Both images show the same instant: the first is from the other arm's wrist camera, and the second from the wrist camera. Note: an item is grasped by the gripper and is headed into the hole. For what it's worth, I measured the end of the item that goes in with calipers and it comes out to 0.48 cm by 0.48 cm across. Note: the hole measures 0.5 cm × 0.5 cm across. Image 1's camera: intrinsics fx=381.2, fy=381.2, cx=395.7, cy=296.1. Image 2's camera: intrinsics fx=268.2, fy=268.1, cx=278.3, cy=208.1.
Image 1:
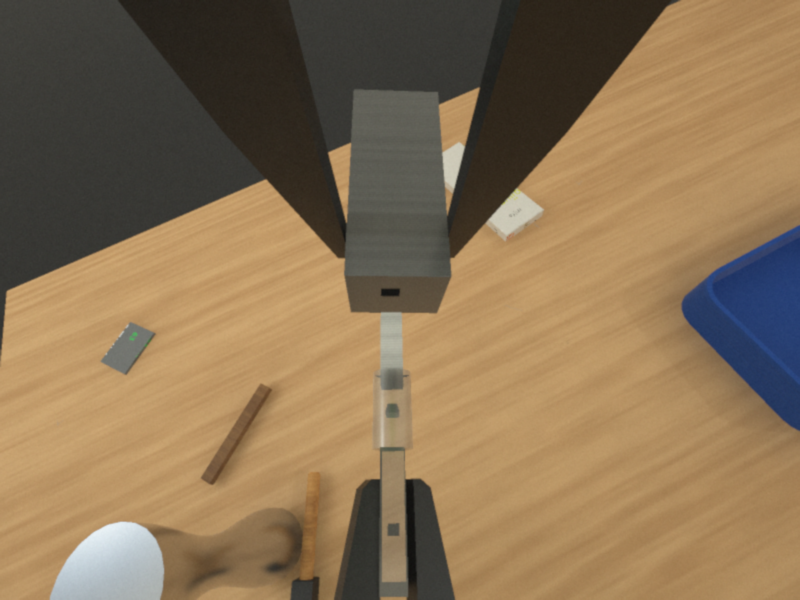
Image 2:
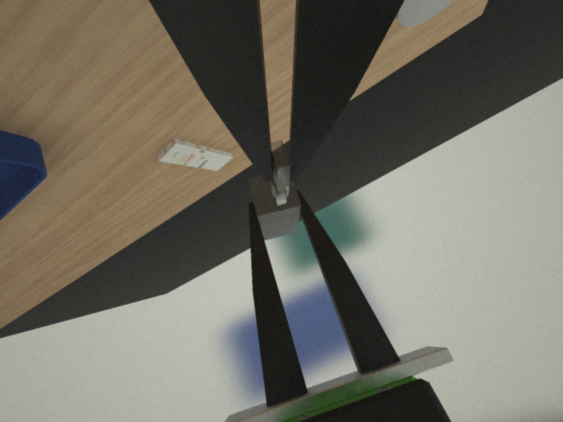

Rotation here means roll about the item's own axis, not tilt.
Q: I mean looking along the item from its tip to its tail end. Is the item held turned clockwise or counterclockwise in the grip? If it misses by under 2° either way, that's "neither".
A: clockwise
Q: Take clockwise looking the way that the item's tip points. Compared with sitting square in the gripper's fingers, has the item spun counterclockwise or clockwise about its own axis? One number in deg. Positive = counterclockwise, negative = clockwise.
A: 16
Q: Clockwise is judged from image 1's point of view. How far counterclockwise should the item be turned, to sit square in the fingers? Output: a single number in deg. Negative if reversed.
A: -16
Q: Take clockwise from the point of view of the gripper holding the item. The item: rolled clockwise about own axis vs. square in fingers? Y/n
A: no
